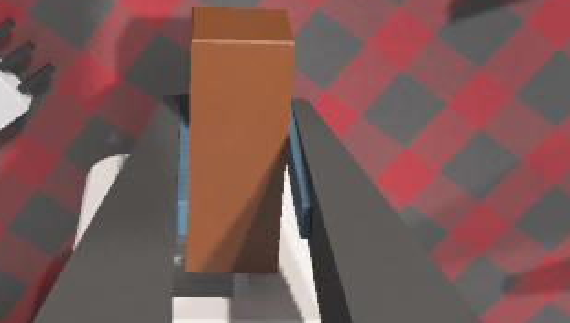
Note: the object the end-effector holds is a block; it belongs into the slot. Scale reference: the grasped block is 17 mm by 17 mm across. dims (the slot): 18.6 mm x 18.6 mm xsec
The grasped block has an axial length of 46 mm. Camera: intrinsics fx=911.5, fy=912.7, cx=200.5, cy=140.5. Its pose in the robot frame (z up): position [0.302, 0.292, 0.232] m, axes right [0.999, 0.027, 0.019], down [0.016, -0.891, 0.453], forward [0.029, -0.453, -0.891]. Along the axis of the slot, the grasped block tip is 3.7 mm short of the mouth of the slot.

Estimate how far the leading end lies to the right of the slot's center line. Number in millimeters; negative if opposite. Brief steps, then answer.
Leading end at (230, 249), slot at (191, 263)
Gap along the axis ≈ 3.7 mm
Pushed straight in, it lands at (229, 264)
Its miss has a component of 38.1 px right
Scale that way ≈ 5.11 px/mm
Offset = 38.1 / 5.11 = 7.5 mm
Final answer: 7.5
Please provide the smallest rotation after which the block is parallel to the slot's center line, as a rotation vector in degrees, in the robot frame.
[0, 0, 0]
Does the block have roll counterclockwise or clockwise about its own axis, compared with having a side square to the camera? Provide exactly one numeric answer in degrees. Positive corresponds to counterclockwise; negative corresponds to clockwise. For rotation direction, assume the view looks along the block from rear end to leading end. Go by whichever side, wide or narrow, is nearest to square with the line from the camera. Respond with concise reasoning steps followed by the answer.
Across its leading end, its midline runs from (188, 248) to (271, 249)
Square to the camera, that would run from (188, 246) to (271, 251)
So it's rolled about 3° counterclockwise
Final answer: 3
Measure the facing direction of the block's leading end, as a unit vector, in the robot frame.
[0.00, -1.00, 0.00]
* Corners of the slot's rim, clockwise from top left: (145, 236), (236, 237), (241, 292), (141, 291)
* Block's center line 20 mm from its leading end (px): (234, 157)
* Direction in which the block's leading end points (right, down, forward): [-0.03, 0.89, 0.45]
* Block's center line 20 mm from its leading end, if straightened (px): (234, 157)
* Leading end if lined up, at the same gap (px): (191, 247)
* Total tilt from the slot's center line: 0 degrees
